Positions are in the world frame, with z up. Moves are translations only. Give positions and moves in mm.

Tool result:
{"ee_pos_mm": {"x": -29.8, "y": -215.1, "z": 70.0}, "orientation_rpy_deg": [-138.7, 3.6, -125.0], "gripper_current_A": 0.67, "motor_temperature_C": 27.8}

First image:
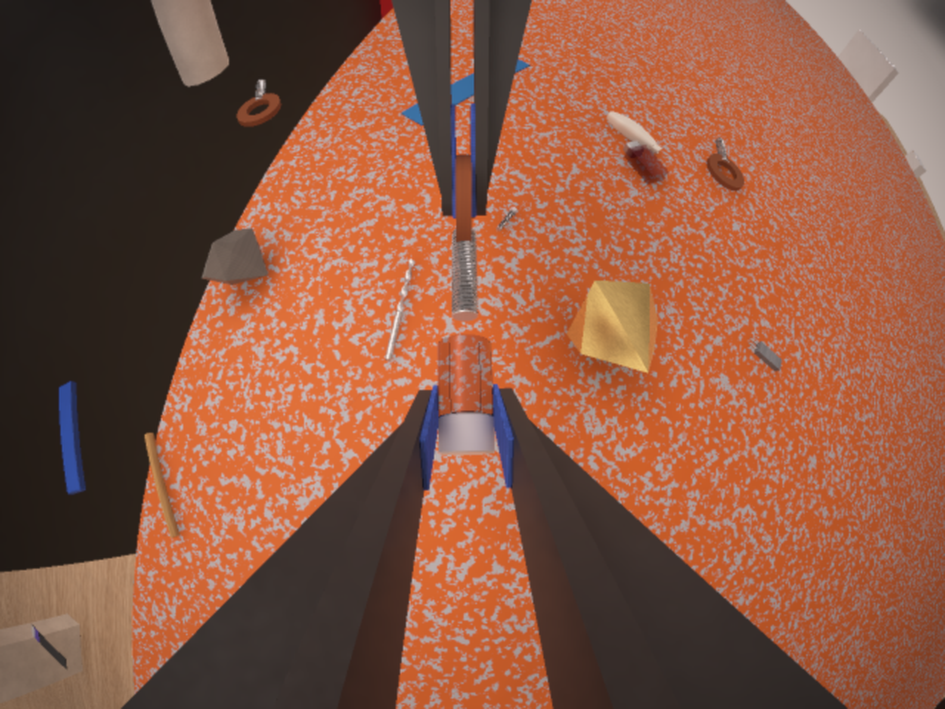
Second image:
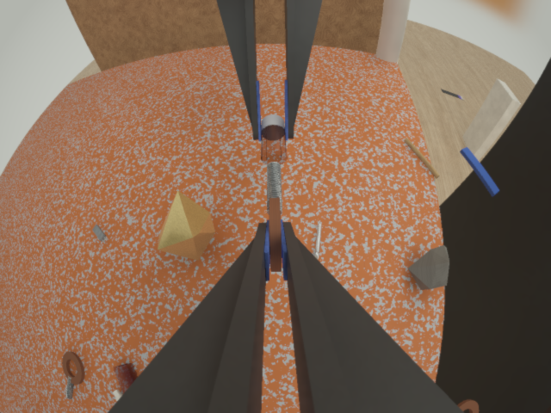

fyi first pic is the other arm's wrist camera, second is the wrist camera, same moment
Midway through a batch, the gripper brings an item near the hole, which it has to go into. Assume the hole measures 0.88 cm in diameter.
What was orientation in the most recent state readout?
[-138.7, 3.6, -125.0]
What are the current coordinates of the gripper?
{"x": -29.8, "y": -215.1, "z": 70.0}
